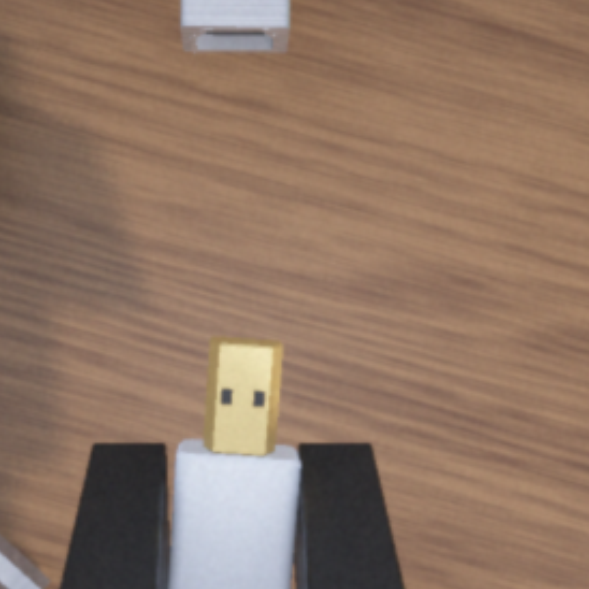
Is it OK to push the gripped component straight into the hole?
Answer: No. Swing the gripped component's tail end 3° right and 8° to the near side, pivoting on its leading end. Shift the gripped component 2 mm left and 2 mm to the near side. Then push it straight in.
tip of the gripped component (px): (246, 341)
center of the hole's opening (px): (235, 39)
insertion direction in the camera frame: [0.01, -1.00, -0.01]
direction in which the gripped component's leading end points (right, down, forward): [0.07, -0.99, -0.16]
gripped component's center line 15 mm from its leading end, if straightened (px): (244, 478)
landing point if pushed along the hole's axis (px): (249, 44)
